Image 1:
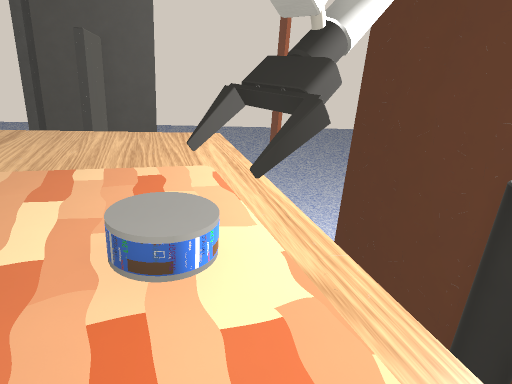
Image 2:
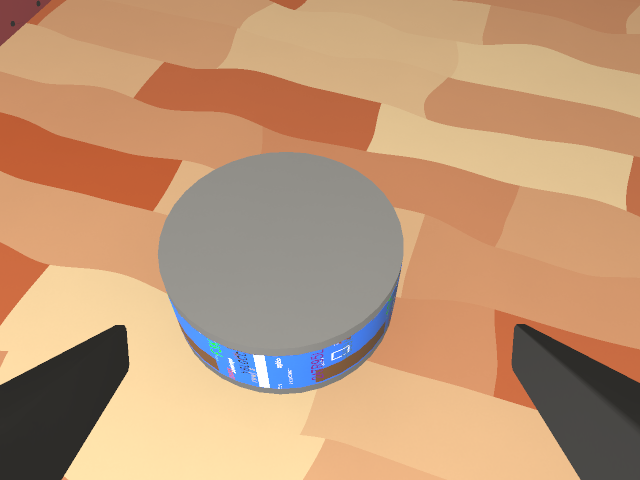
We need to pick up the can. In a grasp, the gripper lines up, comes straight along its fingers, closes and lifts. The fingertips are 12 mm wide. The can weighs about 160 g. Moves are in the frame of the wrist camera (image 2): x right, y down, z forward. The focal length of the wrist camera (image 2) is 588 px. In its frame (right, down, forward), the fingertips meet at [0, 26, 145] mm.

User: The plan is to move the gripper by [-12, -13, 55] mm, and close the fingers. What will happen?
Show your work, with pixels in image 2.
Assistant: Open fingertips: [144, 279] and [424, 279]
Their height above the table: 30 mm
Way in: clear.
The fingers overlap it by 15 mm from their tips.
Width at the pads: 81 mm
Once gripped, the pads press on it about 15° from head-on.
Weight: about 160 g
Center of mass: [283, 266]
The pads can hold that.
Answer: It's held firmly, and lifts cleanly.
